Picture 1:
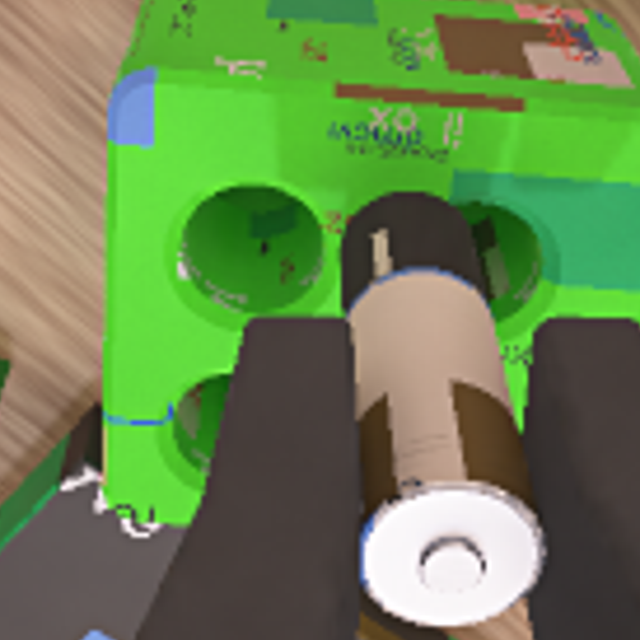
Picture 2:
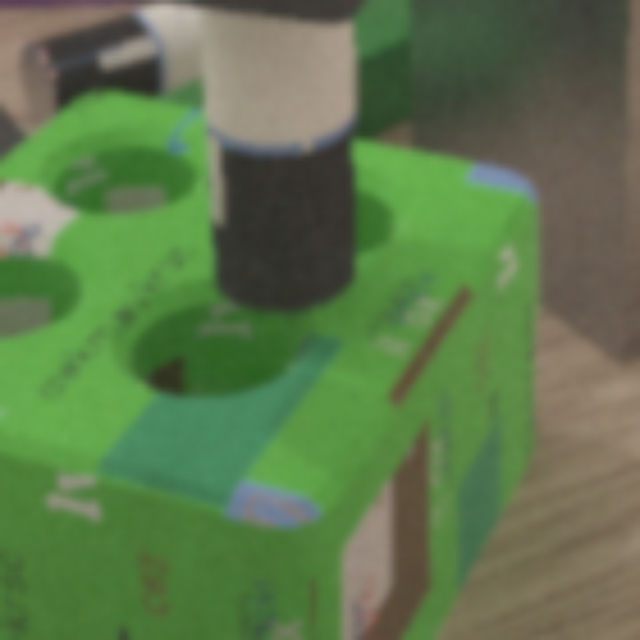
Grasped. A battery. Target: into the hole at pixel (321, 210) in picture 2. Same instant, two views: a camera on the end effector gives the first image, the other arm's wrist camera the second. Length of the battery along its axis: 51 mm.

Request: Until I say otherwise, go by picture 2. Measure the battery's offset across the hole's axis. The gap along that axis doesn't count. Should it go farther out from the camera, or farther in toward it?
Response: Farther out from the camera, 16.3 mm.
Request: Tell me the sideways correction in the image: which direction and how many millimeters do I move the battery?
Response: Right, 3.8 mm
